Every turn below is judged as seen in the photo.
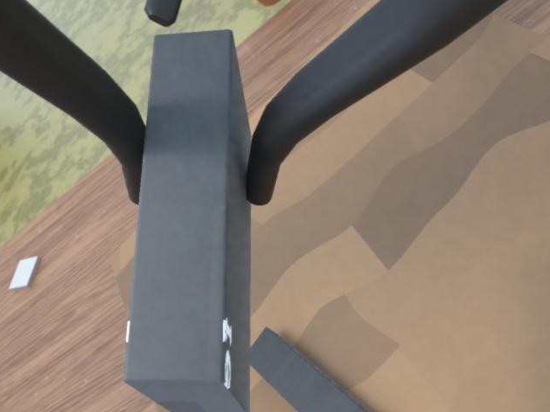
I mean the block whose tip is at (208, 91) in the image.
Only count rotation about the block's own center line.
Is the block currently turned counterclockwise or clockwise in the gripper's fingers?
counterclockwise
